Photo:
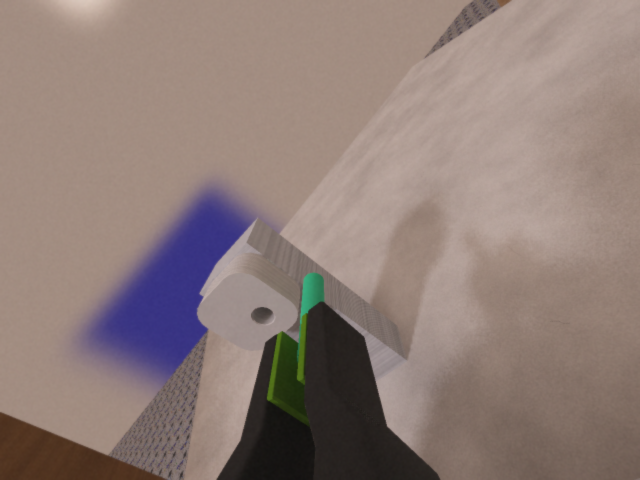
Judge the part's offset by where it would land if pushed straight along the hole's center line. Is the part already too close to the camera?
Yes

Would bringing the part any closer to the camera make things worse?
Yes

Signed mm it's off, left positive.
-17.3 mm

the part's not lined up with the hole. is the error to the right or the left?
to the right
